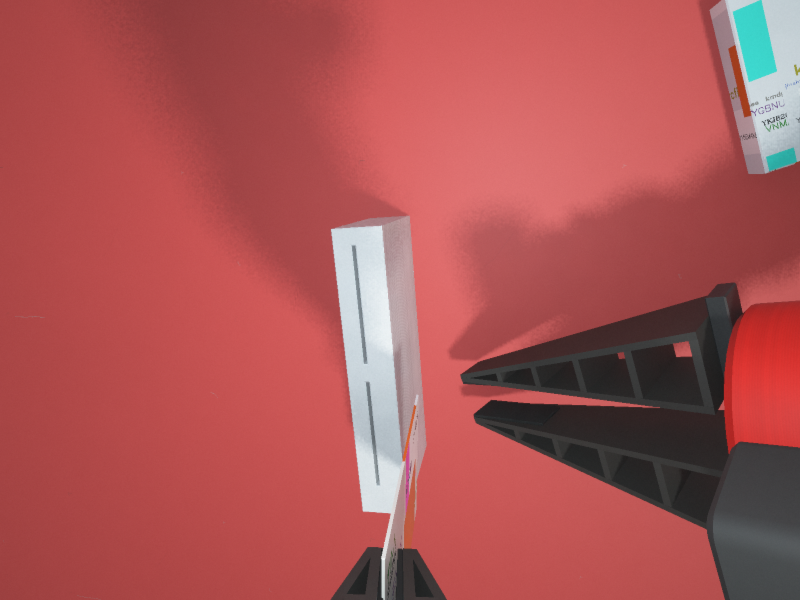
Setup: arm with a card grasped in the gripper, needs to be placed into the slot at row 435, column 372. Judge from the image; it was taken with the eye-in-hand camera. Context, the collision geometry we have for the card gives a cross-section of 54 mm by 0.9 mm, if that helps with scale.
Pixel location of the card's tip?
[416, 453]
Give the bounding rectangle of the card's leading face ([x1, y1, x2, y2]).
[414, 397, 418, 505]
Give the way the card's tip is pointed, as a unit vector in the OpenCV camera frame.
[0.13, -0.24, 0.96]
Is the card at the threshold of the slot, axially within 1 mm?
No
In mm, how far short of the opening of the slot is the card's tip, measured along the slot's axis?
20 mm
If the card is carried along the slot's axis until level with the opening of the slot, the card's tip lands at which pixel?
[423, 428]
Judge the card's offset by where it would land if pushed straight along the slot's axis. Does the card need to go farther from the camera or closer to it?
Farther from the camera, by 15 mm.
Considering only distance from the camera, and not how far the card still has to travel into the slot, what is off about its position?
It is too close to the camera
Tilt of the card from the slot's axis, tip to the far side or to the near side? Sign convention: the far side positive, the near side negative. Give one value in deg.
1.7
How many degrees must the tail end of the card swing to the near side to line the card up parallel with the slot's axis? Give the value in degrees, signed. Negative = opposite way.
-1.7
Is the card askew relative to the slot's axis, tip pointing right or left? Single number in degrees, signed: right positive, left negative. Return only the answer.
-4.2
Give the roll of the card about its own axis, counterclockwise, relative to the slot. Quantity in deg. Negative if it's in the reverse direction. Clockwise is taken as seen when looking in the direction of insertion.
-5.1
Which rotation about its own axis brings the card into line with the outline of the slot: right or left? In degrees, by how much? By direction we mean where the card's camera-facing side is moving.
5.1° left
